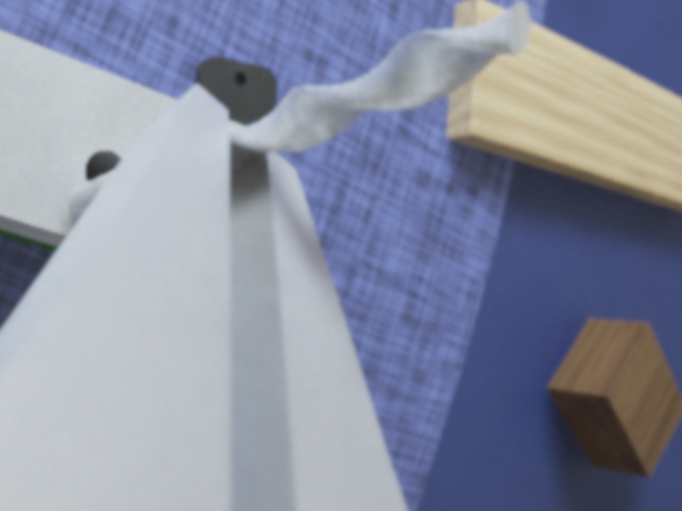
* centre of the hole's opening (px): (105, 171)
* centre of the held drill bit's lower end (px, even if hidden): (85, 206)
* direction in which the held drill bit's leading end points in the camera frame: [-0.57, 0.28, 0.77]
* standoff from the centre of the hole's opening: 0.8 mm
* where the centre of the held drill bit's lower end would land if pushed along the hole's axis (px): (83, 206)
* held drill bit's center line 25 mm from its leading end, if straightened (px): (140, 204)
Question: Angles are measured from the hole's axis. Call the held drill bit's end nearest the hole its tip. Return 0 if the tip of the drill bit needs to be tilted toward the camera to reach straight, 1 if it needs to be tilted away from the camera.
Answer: 1
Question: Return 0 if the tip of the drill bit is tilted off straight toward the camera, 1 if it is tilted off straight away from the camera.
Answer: 0
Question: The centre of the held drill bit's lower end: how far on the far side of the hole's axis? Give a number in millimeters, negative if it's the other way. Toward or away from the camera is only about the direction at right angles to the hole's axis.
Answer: -4.9
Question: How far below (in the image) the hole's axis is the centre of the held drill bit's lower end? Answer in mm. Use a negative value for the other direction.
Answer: 5.9
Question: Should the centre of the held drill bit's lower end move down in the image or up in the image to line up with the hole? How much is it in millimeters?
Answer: 5.9 mm up
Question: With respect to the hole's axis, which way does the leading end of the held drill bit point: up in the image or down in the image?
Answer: down
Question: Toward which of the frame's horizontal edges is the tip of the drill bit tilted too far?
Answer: Toward the bottom edge
